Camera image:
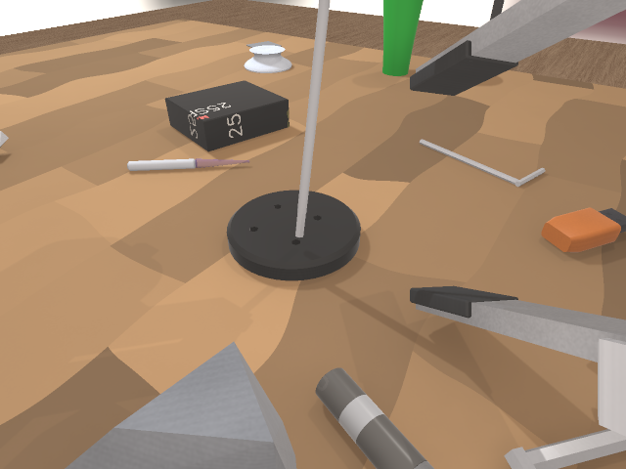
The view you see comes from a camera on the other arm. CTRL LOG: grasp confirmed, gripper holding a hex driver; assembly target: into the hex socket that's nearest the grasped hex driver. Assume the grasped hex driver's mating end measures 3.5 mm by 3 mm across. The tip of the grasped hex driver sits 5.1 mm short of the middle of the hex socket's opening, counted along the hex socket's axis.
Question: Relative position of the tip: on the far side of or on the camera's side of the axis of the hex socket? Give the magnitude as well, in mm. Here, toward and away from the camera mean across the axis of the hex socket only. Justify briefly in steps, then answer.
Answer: Tip at [299, 236], hex socket at [296, 242]
Gap along the axis ≈ 5.1 mm
Pushed straight in, it lands at [299, 246]
Its miss has a component of 4.7 px towards the camera
Scale that way ≈ 1.53 px/mm
Offset = 4.7 / 1.53 = 3.1 mm
Final answer: camera's side, 3.1 mm
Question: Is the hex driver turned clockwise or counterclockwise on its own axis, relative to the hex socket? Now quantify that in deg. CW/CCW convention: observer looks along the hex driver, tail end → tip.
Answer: Hard to tell from this view: somewhere between 35° clockwise and 9° counterclockwise. A closer look or another angle would help.
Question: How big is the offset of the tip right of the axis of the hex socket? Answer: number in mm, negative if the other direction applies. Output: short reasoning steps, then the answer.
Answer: Tip at [299, 236], hex socket at [296, 242]
Gap along the axis ≈ 5.1 mm
Pushed straight in, it lands at [299, 246]
Its miss has a component of 3.3 px right
Scale that way ≈ 2.51 px/mm
Offset = 3.3 / 2.51 = 1.3 mm
Final answer: 1.3
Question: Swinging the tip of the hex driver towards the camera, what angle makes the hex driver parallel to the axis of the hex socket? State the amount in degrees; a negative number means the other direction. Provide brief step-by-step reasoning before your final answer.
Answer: If it were straight, the hex driver would be seen about 53° from end-on
It's seen about 66° from end-on
Its tail end leans 66 - 53 = 13° away from the camera, so its tip points towards the camera
Final answer: -13
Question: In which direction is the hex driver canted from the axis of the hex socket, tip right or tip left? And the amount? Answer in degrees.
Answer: left, 7°
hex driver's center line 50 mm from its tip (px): [313, 103]
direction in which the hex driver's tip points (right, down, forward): [-0.11, 0.91, 0.41]
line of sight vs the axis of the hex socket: 53°
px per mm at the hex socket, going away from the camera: 1.5
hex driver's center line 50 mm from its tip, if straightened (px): [296, 110]
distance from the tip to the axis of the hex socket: 3.4 mm
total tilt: 14°
